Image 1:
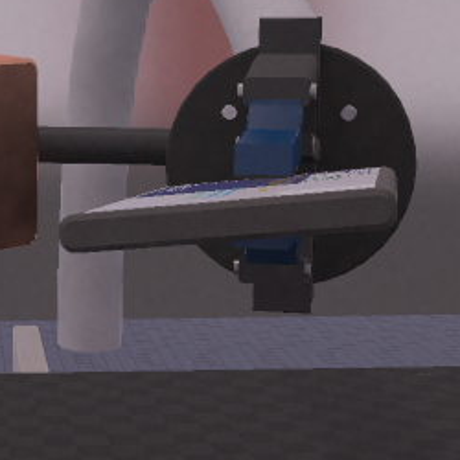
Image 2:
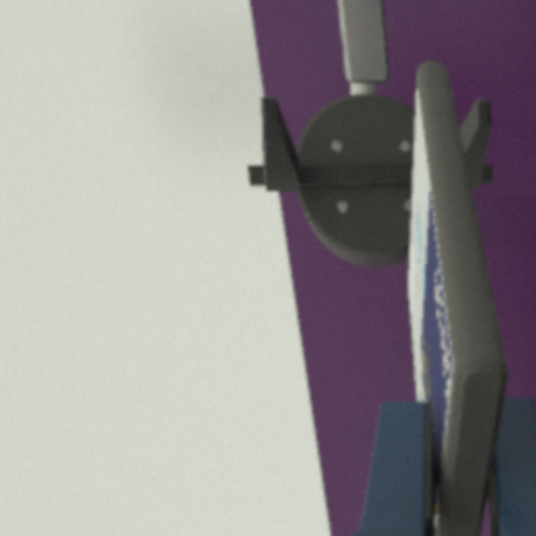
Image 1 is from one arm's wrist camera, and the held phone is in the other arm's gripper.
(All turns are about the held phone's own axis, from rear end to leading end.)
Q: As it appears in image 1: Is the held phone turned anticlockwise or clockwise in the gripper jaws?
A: anticlockwise

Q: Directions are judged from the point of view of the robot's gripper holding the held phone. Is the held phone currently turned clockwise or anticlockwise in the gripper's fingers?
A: clockwise
